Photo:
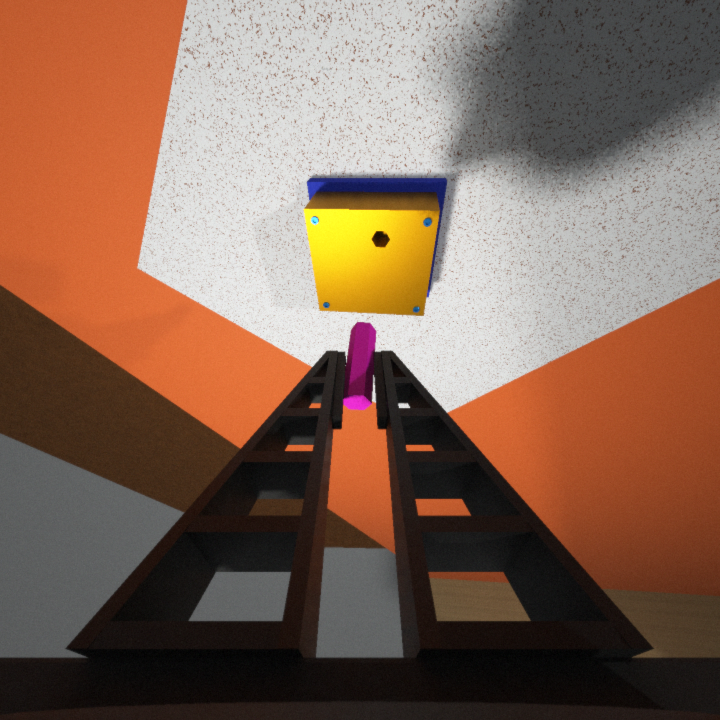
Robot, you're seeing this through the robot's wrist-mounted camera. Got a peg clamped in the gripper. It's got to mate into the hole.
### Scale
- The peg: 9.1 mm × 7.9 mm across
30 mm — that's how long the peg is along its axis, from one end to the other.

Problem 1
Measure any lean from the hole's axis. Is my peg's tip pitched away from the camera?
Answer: No.
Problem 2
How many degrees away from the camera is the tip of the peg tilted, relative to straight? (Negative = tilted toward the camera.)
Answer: -4°
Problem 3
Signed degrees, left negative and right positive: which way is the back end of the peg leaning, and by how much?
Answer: +3°
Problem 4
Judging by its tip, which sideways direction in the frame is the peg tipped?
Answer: Left
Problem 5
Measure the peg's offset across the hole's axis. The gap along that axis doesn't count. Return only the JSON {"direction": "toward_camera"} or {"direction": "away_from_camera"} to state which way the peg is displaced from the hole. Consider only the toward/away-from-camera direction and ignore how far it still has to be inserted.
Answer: {"direction": "toward_camera"}
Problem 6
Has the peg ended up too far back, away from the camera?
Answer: No
